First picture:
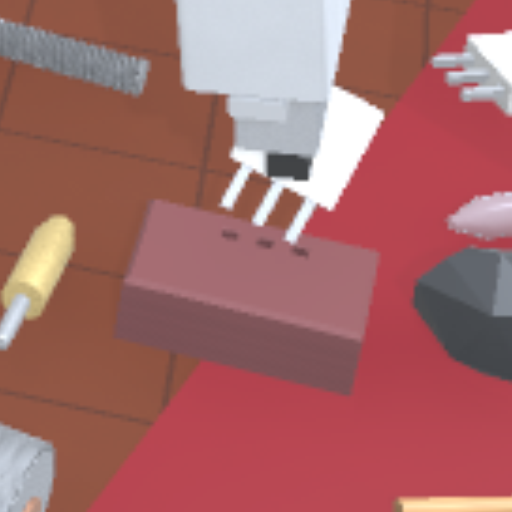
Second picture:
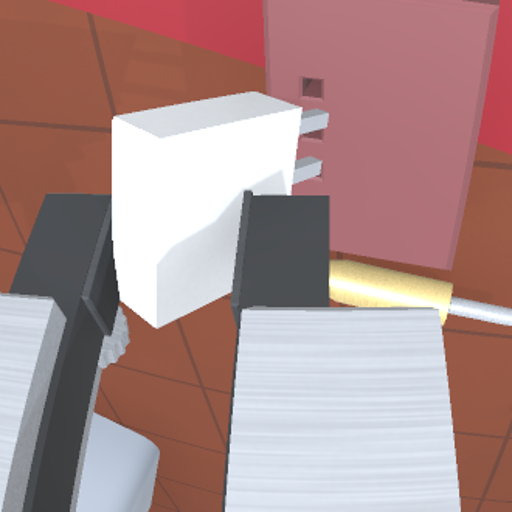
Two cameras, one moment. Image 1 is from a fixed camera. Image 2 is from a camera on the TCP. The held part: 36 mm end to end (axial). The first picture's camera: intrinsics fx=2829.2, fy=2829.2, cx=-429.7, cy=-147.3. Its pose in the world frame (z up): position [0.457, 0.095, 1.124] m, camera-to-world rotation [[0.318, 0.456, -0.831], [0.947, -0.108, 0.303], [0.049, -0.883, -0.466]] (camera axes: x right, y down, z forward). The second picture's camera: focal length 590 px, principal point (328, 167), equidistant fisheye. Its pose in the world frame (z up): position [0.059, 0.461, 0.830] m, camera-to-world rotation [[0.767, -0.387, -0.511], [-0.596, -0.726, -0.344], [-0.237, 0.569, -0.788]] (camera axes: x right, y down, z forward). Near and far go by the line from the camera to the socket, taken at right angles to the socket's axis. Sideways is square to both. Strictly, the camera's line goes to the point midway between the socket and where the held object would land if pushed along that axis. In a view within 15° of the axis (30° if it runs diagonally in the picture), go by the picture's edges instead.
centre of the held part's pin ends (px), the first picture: (257, 223)
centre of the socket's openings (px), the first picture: (264, 241)
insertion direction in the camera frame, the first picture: [-0.05, 0.88, 0.47]
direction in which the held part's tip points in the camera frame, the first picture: [-0.44, 0.88, 0.15]
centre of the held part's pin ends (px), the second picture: (315, 165)
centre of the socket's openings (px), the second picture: (311, 131)
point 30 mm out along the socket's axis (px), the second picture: (251, 253)
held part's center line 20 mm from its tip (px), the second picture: (225, 195)
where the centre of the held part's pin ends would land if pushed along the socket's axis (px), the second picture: (324, 145)
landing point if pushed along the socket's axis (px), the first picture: (252, 244)

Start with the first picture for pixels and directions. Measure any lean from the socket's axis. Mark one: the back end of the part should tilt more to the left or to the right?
left

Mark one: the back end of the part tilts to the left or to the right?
right

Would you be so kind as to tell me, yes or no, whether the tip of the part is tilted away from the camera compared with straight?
No

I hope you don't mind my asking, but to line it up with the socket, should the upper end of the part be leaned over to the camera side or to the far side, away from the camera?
Camera side

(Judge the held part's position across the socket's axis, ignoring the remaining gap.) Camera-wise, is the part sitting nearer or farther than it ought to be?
nearer

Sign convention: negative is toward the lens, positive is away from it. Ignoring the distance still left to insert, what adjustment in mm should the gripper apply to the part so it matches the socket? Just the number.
2.1
